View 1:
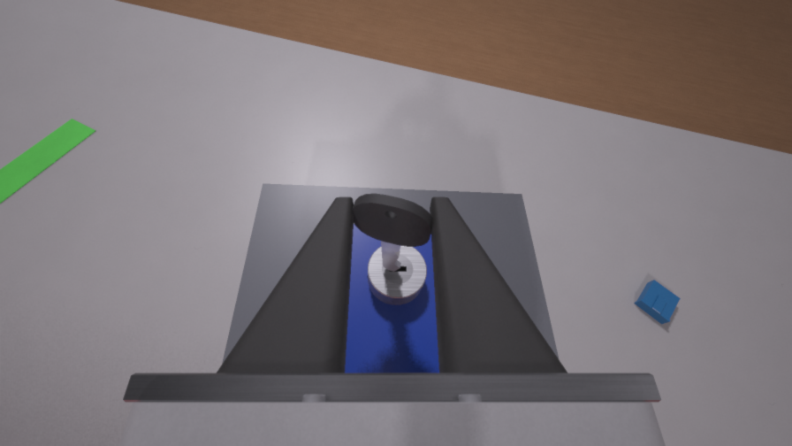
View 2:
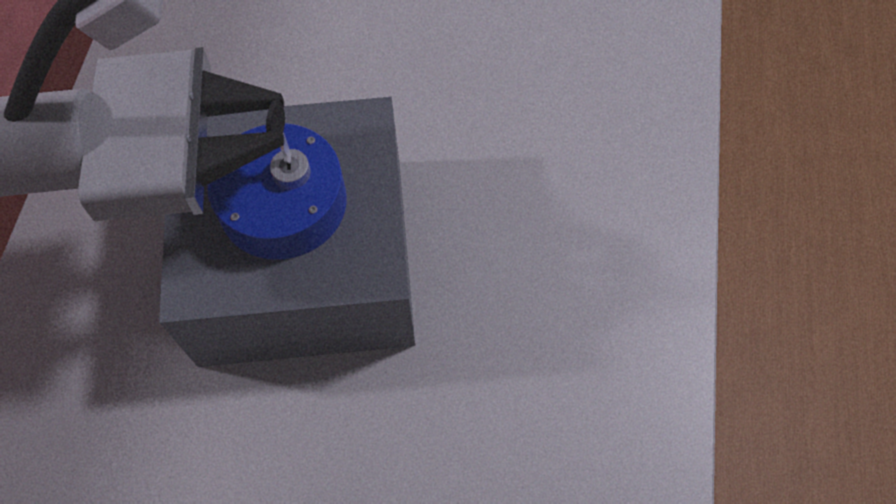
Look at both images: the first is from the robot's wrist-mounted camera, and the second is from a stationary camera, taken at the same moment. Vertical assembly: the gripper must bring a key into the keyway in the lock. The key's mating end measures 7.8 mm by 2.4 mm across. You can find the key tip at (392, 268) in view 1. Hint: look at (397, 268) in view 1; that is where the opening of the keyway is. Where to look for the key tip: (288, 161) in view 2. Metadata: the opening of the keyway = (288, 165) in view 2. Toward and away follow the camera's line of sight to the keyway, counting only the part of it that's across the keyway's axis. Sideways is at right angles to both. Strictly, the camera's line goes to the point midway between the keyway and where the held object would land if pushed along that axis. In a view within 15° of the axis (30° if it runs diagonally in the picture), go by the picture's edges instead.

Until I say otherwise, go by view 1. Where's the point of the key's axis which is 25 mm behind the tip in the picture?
(392, 244)
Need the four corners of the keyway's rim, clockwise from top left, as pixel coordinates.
(388, 265), (406, 266), (406, 271), (388, 271)
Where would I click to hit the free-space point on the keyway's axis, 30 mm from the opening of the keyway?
(404, 238)
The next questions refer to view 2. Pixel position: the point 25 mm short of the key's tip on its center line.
(281, 139)
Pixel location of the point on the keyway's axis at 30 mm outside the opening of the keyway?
(280, 140)
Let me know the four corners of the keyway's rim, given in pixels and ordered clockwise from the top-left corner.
(286, 160), (290, 159), (291, 169), (287, 170)
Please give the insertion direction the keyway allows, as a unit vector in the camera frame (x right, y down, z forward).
[0.01, 0.44, 0.90]
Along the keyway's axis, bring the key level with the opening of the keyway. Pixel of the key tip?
(288, 162)
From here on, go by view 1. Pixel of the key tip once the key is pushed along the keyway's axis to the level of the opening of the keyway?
(392, 268)
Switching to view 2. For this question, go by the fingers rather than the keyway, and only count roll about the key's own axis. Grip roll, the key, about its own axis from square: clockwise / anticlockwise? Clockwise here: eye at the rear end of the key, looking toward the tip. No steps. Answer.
clockwise
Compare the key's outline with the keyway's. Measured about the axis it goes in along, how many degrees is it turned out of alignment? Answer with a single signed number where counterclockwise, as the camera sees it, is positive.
-15 degrees
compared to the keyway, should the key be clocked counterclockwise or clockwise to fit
counterclockwise
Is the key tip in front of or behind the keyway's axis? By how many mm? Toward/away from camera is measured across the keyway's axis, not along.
2.3 mm behind
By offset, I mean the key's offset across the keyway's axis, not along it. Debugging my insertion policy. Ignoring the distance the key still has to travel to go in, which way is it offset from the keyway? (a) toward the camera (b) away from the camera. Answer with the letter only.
b
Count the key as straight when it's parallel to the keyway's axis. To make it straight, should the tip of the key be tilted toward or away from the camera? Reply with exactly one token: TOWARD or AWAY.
AWAY
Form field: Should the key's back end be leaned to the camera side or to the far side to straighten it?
The back end should be leaned 4° to the camera side.
